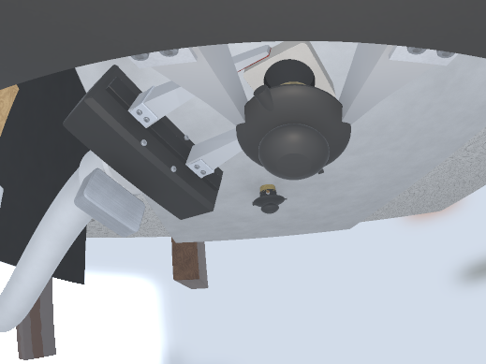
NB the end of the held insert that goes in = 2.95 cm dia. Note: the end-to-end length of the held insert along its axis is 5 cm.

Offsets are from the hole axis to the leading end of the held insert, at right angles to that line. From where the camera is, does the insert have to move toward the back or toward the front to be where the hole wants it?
front
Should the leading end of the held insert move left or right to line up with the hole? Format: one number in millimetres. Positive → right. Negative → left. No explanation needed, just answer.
-2.3
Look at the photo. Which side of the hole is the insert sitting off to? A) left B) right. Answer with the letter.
B
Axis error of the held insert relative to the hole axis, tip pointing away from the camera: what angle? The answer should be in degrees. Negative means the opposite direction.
0
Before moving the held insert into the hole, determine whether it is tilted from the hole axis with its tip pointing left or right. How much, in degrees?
0°
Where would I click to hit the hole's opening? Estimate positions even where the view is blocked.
(289, 82)
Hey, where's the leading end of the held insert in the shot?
(293, 102)
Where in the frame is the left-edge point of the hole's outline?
(263, 82)
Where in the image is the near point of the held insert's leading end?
(293, 81)
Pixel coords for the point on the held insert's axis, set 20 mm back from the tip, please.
(293, 124)
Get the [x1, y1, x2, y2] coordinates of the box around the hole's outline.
[263, 59, 315, 102]
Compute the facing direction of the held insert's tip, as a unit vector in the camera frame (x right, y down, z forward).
[0.00, -0.74, 0.67]
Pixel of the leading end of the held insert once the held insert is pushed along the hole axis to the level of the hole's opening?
(293, 90)
